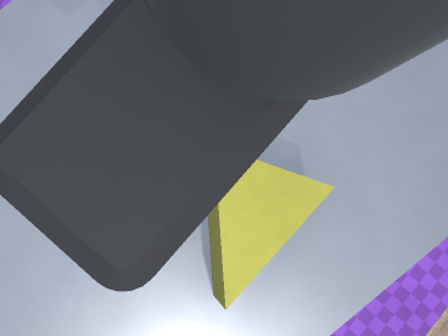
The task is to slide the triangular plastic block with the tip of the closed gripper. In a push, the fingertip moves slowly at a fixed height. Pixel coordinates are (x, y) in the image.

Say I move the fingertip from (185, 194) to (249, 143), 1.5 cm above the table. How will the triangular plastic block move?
It slides, and turns clockwise by about 35° (seen from above).
